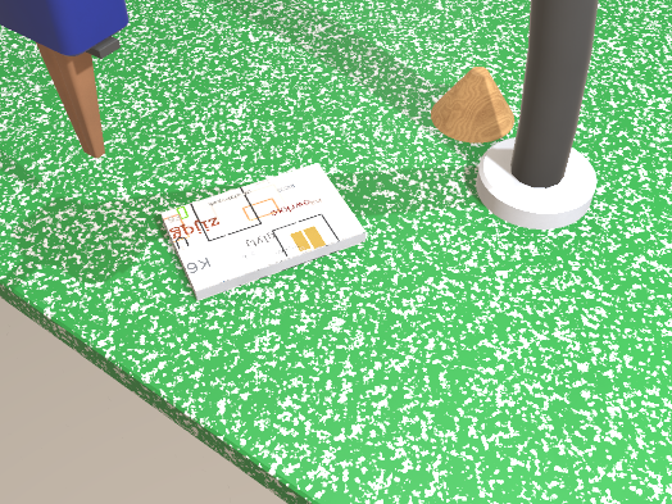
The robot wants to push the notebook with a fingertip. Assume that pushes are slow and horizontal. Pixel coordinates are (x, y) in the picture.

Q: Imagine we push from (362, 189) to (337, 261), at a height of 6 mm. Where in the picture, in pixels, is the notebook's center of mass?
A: (261, 227)

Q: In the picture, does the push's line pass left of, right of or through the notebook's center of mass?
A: Right of it

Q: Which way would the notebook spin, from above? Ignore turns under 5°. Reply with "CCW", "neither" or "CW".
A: CW
